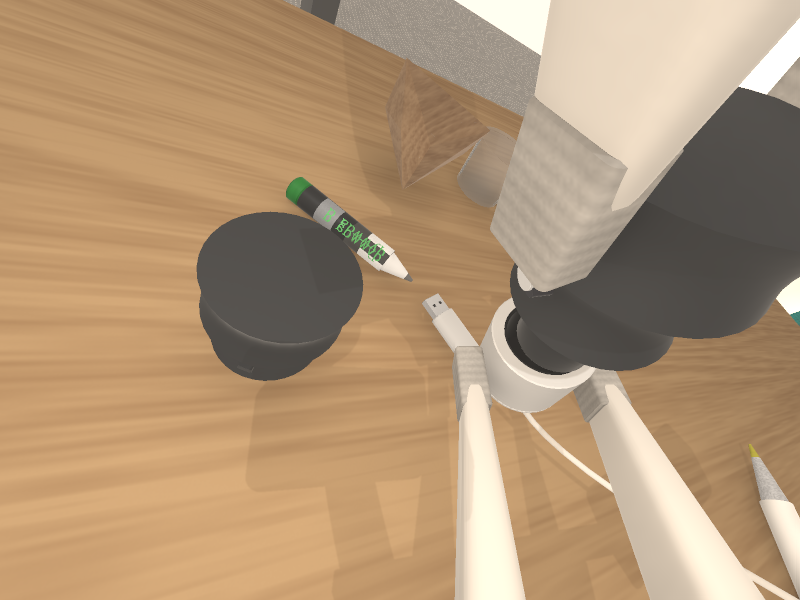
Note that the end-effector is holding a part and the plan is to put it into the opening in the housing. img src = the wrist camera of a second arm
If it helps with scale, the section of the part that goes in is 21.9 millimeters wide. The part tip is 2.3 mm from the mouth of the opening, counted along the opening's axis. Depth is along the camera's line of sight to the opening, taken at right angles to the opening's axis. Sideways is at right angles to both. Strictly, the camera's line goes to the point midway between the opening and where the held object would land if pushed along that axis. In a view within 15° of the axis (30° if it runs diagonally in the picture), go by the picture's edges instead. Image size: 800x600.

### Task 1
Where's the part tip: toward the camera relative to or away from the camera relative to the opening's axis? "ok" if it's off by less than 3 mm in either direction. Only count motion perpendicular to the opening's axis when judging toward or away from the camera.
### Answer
ok
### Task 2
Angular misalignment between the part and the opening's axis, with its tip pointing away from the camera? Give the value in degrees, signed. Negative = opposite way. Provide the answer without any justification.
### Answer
0.0
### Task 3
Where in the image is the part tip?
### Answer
[551, 339]
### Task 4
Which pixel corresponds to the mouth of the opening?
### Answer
[544, 336]
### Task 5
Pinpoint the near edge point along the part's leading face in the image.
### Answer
[533, 361]
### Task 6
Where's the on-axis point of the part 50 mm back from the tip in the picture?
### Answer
[660, 212]
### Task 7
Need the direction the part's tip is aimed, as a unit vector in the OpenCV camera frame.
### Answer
[-0.02, 0.58, 0.82]
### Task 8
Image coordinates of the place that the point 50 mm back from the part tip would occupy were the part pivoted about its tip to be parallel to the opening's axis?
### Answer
[660, 212]
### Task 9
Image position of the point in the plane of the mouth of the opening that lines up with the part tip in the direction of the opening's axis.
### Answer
[549, 342]
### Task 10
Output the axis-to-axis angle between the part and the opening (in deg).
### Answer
0.0 deg
